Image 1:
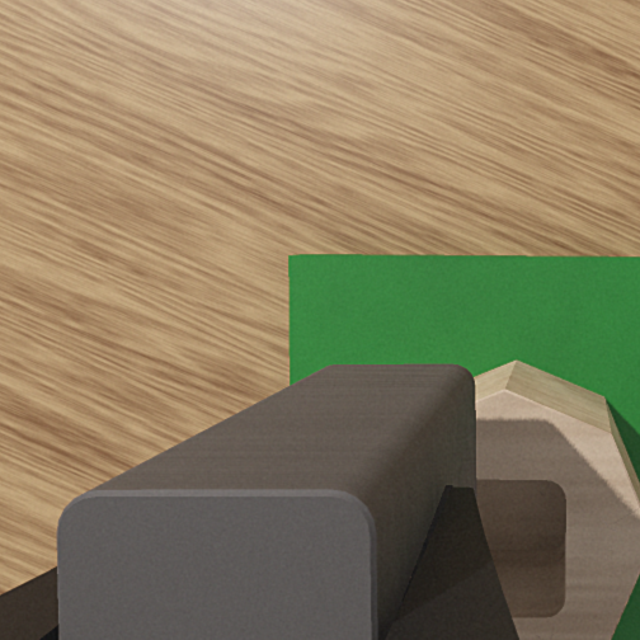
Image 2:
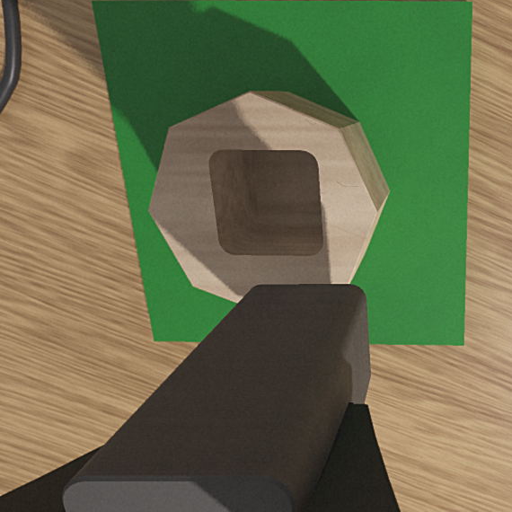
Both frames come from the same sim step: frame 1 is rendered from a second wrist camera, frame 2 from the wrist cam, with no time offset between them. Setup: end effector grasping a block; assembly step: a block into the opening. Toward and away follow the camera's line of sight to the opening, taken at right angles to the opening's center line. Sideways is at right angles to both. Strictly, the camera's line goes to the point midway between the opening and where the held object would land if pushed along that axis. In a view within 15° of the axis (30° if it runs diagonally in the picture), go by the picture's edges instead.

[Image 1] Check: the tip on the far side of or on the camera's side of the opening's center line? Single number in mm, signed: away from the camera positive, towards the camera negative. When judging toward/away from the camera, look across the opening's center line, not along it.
-22
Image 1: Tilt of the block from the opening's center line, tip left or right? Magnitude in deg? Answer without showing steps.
Right, 1 degree
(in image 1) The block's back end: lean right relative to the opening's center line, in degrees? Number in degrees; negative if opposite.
-1
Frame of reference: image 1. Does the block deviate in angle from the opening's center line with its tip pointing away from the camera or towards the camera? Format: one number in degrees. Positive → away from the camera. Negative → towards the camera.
0
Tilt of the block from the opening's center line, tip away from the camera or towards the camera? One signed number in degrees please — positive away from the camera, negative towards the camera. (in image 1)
0
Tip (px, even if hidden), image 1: (395, 444)
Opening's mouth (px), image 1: (495, 548)
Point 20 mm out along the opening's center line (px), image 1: (484, 595)
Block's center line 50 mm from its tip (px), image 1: (285, 570)
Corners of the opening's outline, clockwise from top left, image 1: (425, 479), (566, 480), (565, 617), (425, 616)
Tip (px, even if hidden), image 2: (311, 337)
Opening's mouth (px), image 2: (267, 204)
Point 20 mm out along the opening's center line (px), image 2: (239, 221)
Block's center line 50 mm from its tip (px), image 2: (236, 480)
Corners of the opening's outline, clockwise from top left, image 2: (206, 149), (317, 150), (324, 256), (220, 254)
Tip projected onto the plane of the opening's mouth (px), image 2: (330, 302)
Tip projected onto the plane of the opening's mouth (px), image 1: (421, 412)
